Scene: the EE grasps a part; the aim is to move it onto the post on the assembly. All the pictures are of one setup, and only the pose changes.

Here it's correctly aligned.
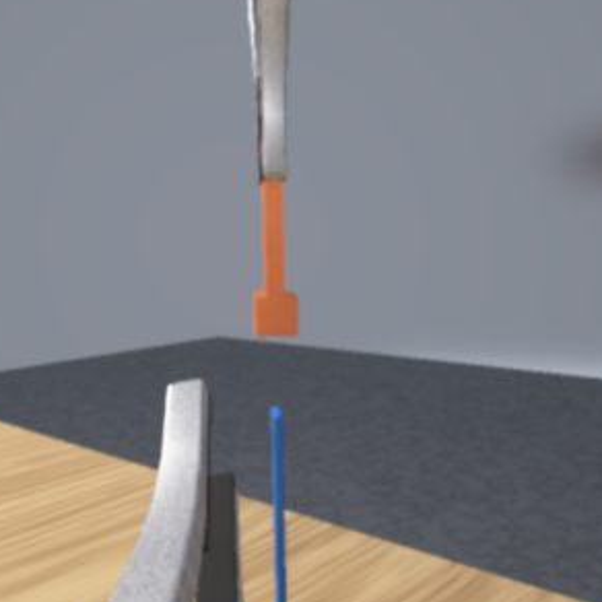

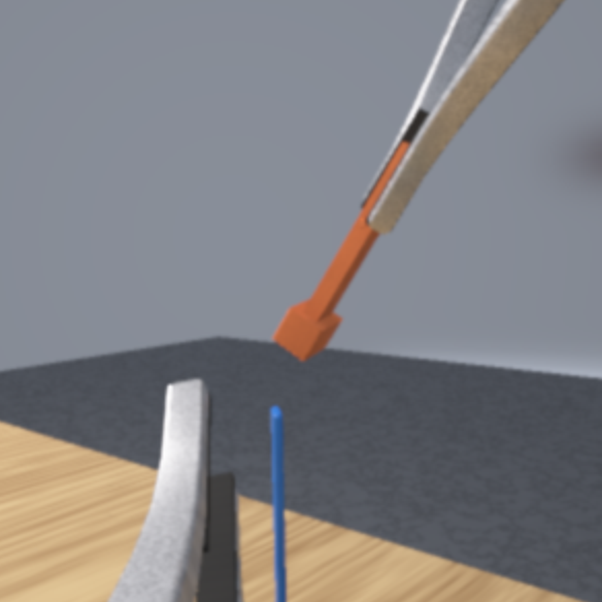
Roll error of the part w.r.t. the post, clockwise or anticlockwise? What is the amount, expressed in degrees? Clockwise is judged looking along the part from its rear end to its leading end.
clockwise, 26.4°

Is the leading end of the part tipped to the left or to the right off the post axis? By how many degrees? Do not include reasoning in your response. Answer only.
left, 29.2°

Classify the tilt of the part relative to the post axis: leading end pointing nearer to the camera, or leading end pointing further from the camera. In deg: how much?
further, 16.9°

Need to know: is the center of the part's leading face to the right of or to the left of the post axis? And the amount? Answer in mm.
right, 7 mm

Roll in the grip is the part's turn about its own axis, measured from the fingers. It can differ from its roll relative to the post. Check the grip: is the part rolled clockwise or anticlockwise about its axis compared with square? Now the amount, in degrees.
clockwise, 23.6°
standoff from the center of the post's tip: 18 mm

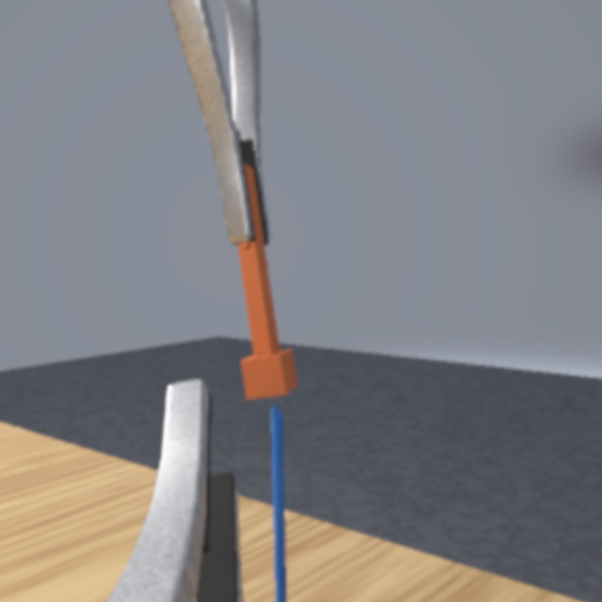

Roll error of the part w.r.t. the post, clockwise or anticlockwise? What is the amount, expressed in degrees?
clockwise, 15.4°

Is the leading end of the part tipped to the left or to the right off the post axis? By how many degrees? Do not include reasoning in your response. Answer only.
right, 7.3°

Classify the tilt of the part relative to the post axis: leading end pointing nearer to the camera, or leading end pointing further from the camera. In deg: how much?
nearer, 5.4°

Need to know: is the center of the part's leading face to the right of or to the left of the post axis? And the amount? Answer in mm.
left, 1 mm

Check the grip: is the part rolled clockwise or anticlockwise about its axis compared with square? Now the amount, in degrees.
anticlockwise, 2.7°
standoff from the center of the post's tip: 6 mm

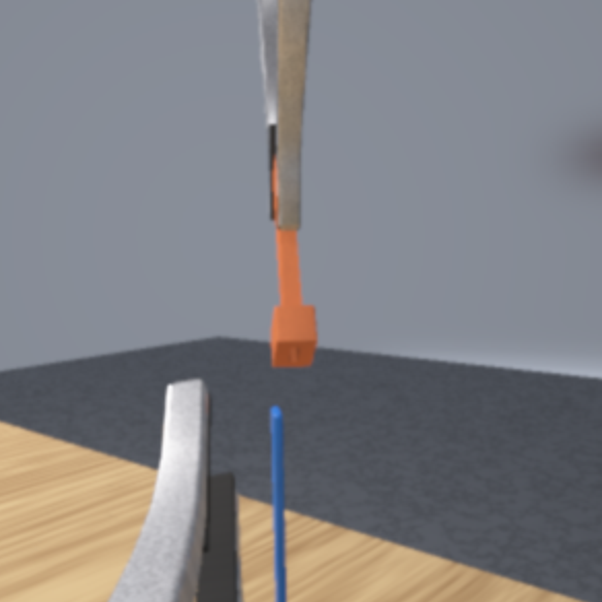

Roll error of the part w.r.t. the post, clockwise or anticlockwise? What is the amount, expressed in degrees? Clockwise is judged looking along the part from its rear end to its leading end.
0.0°

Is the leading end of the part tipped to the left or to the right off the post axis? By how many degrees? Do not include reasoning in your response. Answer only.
right, 2.2°

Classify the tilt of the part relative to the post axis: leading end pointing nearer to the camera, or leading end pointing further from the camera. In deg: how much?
nearer, 30.4°

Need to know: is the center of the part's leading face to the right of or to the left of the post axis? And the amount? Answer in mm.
right, 5 mm

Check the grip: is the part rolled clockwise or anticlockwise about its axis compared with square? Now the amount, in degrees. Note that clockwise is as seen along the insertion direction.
clockwise, 0.2°
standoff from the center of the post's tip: 16 mm

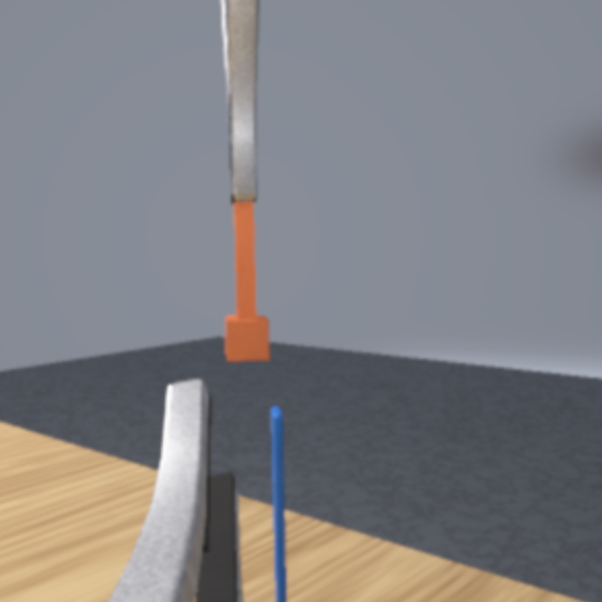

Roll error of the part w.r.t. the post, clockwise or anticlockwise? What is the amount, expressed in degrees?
0.0°

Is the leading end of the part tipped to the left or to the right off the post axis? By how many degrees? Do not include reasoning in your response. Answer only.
right, 0.1°

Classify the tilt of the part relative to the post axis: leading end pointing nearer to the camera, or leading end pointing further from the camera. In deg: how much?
nearer, 2.3°

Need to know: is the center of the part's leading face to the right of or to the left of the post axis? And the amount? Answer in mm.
left, 8 mm

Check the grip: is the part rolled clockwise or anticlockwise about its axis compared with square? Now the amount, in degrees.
0.0°
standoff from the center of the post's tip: 17 mm
